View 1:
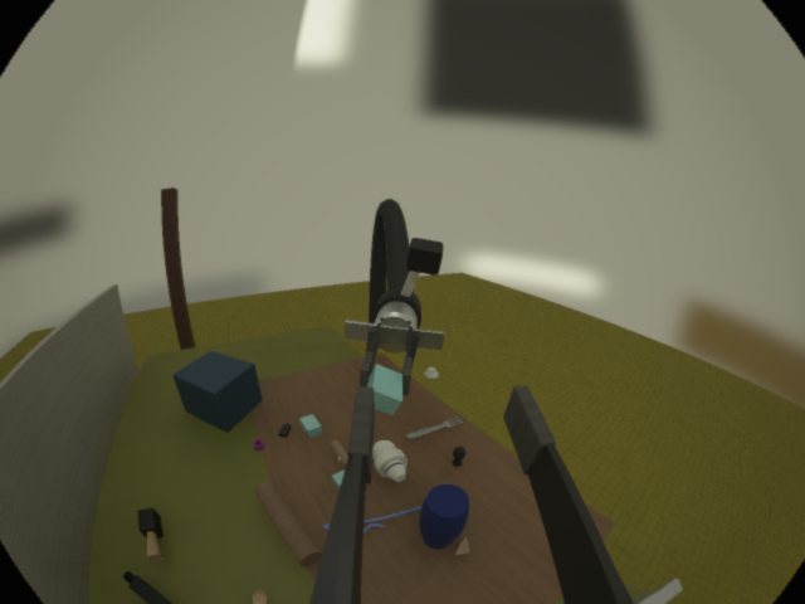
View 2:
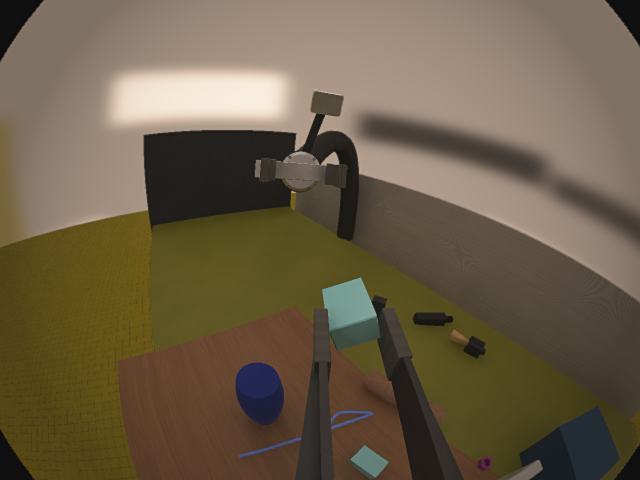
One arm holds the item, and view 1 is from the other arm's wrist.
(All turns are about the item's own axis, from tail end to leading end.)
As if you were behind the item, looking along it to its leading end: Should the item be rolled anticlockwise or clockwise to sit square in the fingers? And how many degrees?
clockwise, 20°
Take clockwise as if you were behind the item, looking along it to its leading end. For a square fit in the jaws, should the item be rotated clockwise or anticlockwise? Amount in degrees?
clockwise, 20°
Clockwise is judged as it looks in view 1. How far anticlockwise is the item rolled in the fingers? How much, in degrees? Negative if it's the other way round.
-20
